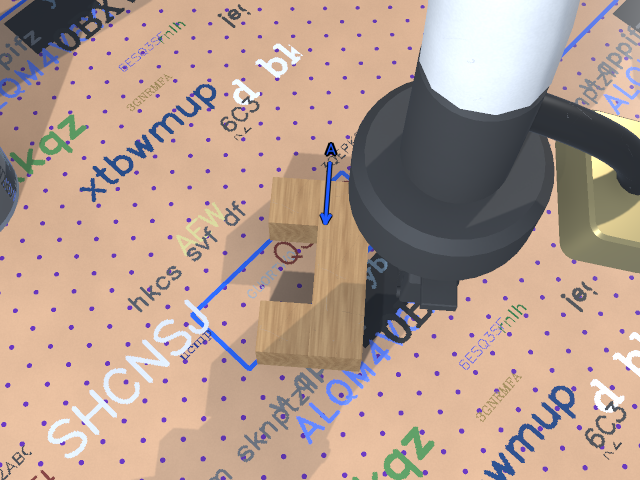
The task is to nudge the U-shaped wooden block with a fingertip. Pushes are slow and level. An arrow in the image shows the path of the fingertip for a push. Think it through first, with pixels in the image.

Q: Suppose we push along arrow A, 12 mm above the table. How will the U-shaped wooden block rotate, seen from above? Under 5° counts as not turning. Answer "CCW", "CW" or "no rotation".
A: Center of mass: (322, 273)
Path: (329, 162) to (325, 222)
The line of the push goes through the center of mass.
That leaves almost no lever to turn it.
Answer: no rotation
